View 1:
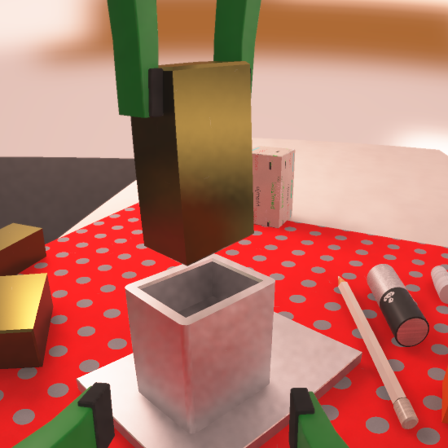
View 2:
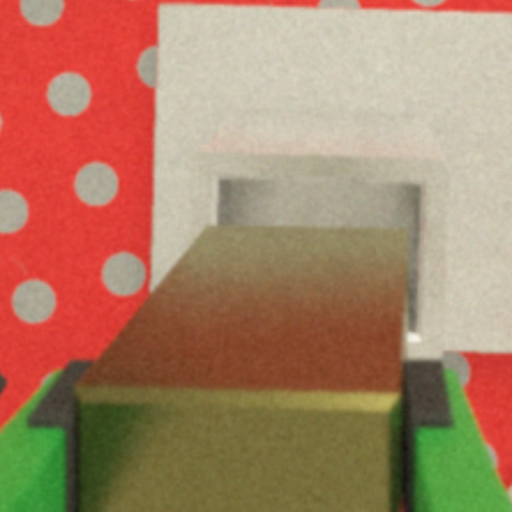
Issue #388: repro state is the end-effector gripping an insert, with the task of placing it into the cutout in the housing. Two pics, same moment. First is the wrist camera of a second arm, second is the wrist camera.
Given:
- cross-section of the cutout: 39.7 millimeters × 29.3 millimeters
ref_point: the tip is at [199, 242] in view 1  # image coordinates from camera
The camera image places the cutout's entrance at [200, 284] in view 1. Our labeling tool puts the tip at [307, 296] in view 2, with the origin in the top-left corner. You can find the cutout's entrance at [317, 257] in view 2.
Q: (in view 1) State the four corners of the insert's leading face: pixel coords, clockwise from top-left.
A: [148, 248], [210, 222], [249, 236], [187, 266]
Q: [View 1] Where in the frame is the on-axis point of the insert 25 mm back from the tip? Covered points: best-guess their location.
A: [195, 180]
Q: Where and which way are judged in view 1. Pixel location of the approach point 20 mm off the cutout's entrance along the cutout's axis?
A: [199, 238]
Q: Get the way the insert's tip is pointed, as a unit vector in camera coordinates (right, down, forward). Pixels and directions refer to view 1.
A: [0.03, 0.93, 0.36]
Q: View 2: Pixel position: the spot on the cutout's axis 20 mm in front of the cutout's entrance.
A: [311, 292]
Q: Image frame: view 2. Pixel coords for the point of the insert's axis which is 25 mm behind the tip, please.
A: [288, 352]
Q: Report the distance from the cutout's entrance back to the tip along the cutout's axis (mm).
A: 19.0
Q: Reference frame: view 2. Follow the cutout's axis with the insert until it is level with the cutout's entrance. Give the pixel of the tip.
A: [313, 262]
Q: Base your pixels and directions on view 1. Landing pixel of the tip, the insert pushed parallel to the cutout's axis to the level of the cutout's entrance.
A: [200, 285]
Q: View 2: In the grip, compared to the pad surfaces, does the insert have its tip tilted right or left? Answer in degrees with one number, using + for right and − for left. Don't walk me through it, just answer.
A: 3
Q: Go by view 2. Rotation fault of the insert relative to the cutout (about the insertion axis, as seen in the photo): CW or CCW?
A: CCW
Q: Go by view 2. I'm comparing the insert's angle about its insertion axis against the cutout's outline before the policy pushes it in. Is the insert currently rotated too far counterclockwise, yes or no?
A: Yes.
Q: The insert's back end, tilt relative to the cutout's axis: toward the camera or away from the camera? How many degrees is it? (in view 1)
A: 2 degrees toward
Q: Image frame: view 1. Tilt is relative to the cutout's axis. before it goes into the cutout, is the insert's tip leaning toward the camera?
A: no
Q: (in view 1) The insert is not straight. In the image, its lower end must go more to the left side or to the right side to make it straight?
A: left
